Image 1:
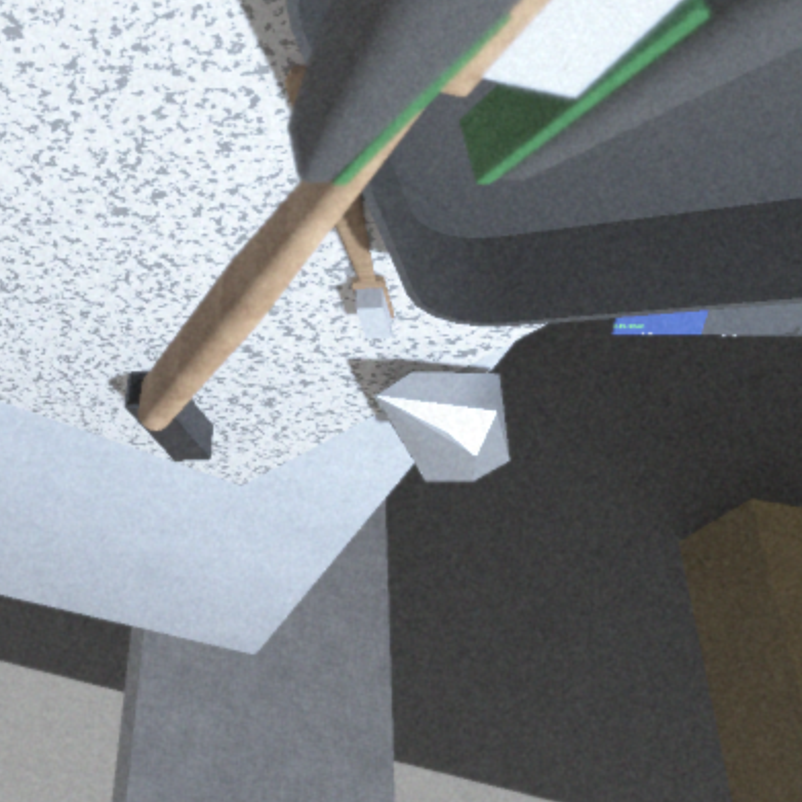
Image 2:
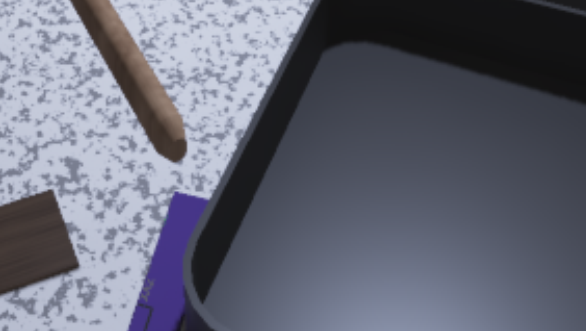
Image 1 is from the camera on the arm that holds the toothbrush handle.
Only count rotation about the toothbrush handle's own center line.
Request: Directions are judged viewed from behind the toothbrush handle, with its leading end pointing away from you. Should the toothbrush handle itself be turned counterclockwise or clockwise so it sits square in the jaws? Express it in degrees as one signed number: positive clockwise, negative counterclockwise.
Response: -16
